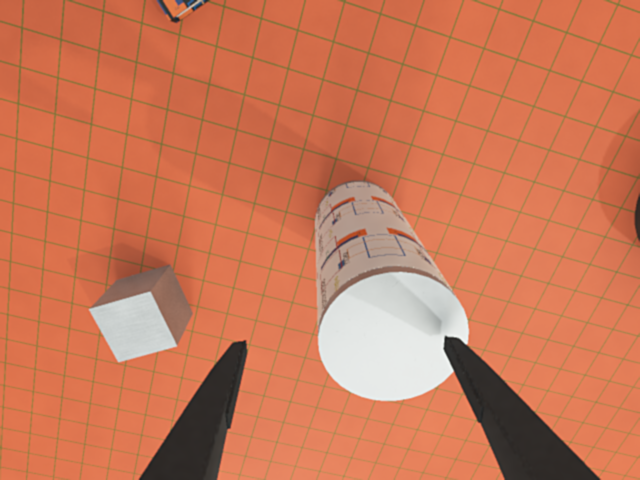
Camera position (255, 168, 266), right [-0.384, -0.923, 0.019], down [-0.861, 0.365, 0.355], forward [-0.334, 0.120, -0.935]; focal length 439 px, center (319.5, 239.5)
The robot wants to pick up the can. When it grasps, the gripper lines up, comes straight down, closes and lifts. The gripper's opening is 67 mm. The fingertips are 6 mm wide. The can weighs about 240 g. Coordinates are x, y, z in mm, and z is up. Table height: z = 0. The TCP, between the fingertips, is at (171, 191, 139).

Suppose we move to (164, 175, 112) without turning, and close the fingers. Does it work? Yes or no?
Yes

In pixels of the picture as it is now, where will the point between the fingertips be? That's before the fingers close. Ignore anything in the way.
(383, 306)

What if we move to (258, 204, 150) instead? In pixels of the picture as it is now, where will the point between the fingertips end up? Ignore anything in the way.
(174, 117)

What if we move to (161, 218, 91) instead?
(289, 319)

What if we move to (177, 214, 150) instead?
(273, 372)

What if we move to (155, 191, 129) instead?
(358, 361)

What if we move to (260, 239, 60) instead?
(161, 125)

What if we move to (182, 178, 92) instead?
(355, 250)

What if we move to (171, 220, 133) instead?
(269, 362)

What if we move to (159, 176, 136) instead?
(394, 350)
